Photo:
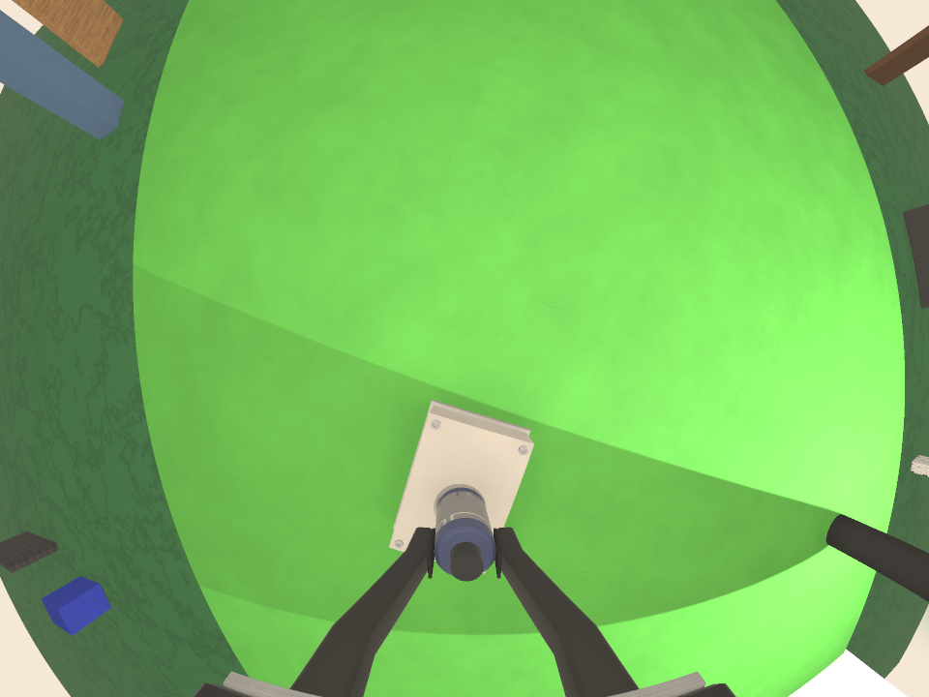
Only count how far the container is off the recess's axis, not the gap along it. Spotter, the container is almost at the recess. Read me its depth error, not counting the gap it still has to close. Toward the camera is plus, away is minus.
+3.6 mm

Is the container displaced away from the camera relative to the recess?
No

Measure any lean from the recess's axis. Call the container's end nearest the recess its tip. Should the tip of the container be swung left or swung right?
It should be swung right.

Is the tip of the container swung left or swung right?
It's swung left.

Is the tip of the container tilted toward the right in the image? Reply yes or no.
no
